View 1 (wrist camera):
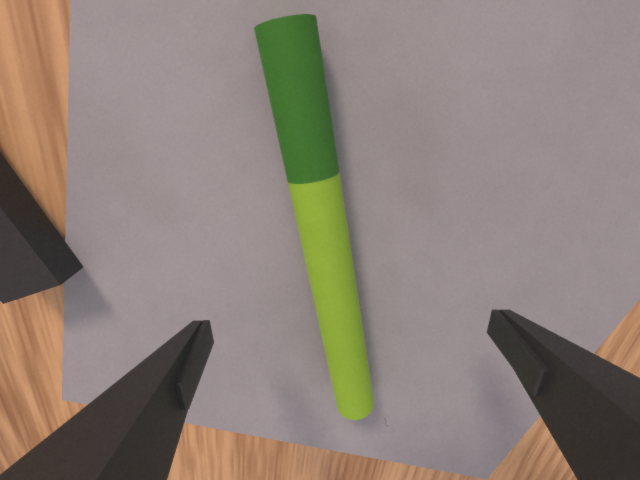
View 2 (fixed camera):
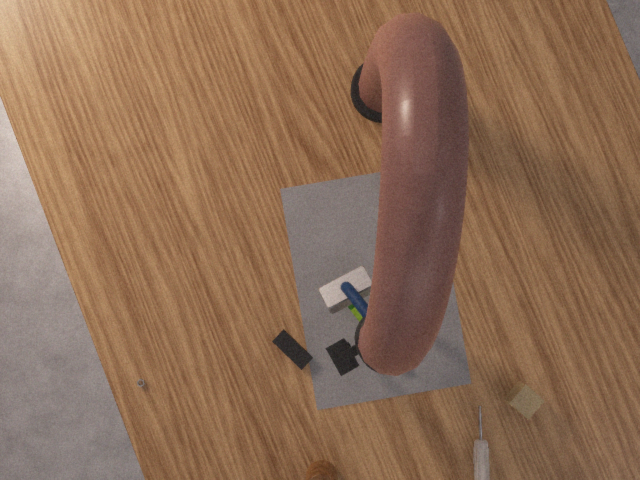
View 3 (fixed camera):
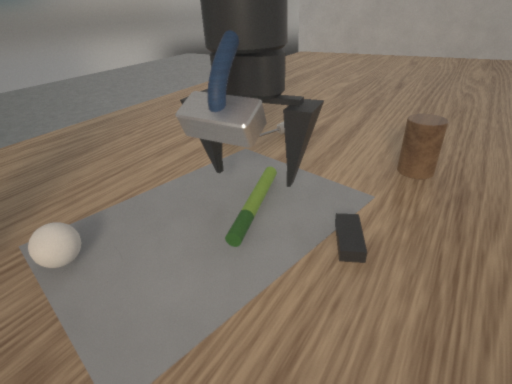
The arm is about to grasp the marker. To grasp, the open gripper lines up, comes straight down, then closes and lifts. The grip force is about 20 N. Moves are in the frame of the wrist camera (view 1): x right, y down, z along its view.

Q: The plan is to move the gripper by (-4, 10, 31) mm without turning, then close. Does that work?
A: Yes.

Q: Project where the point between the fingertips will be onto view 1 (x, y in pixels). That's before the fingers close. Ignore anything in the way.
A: (333, 330)
